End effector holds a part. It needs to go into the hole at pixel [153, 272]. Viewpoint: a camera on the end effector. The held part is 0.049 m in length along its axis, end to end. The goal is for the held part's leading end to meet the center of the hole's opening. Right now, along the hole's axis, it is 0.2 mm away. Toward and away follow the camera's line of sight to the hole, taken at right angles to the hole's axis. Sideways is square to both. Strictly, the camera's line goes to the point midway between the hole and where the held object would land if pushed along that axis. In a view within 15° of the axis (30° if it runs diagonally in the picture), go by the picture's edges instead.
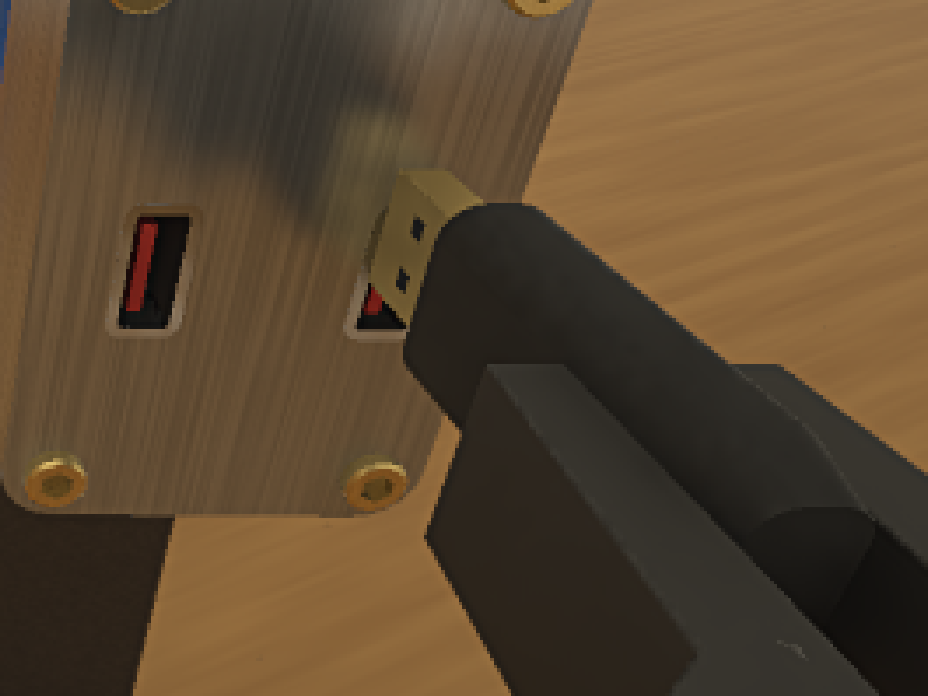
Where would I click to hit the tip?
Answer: (405, 226)

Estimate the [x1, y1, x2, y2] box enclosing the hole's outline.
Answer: [115, 214, 192, 328]

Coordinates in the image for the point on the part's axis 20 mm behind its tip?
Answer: (521, 341)

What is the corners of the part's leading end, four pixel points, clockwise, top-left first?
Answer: (397, 168), (446, 167), (412, 281), (366, 281)

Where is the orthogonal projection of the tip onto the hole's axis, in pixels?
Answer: (153, 273)

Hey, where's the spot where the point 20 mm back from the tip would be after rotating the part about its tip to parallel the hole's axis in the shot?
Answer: (516, 344)

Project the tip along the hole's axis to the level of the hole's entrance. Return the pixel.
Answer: (404, 225)

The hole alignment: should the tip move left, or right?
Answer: left

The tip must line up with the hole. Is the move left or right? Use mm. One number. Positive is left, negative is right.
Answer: 20.7
